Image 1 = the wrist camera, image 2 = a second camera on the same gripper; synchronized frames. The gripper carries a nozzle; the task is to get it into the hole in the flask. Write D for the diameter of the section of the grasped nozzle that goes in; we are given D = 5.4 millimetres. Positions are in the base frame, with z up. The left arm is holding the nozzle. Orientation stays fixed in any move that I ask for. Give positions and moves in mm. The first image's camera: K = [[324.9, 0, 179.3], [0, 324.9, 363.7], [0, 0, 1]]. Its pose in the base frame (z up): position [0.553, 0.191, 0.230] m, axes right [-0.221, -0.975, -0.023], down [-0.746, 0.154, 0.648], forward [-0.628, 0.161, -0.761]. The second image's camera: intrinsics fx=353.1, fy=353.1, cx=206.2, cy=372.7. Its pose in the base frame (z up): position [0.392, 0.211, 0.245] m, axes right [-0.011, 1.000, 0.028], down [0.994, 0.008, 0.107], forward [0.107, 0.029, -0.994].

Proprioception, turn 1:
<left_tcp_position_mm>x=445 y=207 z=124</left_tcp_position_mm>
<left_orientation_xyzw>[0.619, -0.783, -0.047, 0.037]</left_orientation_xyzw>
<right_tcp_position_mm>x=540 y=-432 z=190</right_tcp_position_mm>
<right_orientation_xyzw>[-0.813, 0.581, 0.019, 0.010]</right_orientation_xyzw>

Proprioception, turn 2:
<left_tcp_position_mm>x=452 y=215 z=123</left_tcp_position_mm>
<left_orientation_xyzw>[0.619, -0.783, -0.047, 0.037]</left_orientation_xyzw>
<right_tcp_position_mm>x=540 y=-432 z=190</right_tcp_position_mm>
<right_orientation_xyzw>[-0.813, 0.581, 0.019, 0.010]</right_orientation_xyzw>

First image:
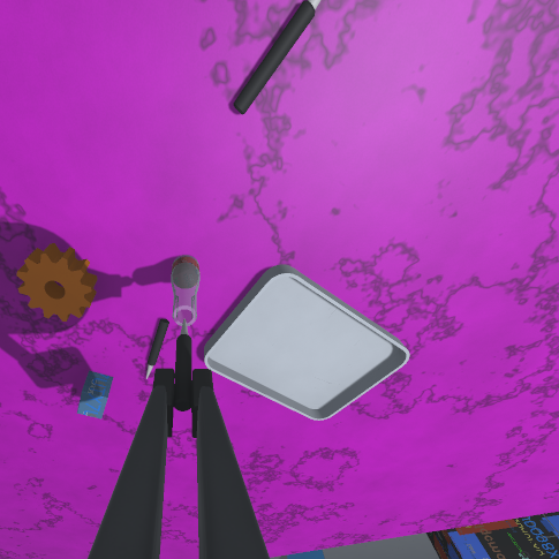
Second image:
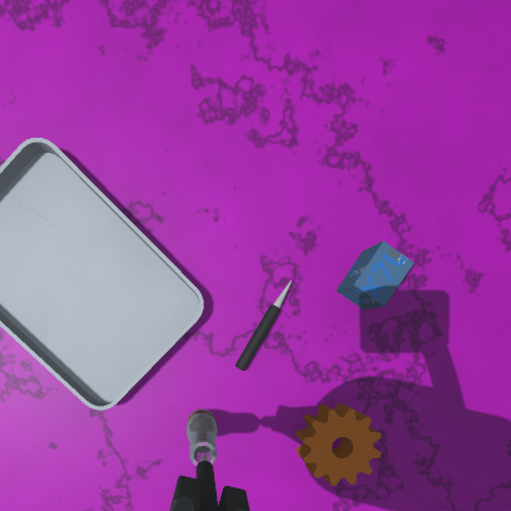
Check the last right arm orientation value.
[-0.813, 0.581, 0.019, 0.010]

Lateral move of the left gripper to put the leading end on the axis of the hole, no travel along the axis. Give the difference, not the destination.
x=1 y=0 z=0
